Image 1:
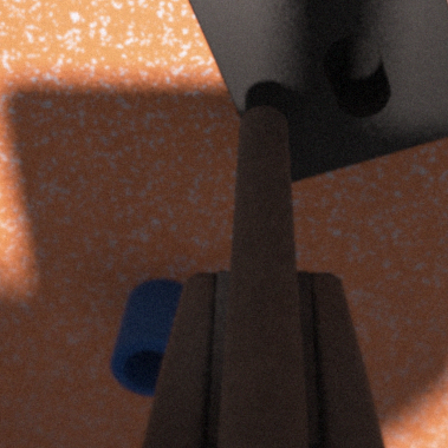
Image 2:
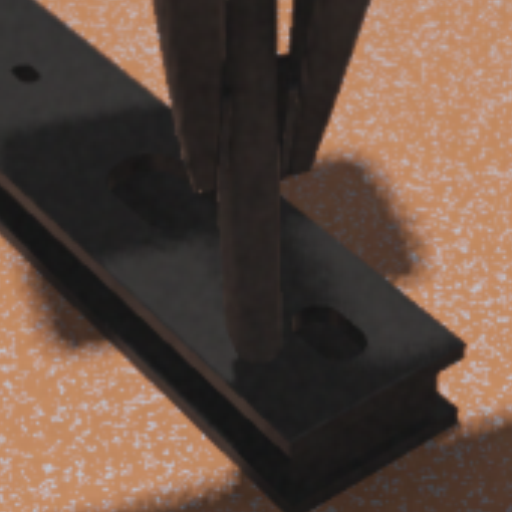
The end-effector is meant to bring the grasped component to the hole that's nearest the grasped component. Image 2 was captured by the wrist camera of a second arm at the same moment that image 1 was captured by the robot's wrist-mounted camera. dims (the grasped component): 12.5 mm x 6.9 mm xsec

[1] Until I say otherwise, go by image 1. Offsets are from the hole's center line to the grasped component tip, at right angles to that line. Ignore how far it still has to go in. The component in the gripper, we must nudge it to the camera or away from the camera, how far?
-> To the camera, 4.8 mm.
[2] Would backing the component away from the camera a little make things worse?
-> Yes
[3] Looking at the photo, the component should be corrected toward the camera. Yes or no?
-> Yes
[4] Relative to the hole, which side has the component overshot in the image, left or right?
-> Left
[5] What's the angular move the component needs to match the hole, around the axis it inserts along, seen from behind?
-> 20 degrees counterclockwise
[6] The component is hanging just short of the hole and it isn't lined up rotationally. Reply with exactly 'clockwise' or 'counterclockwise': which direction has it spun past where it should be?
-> clockwise
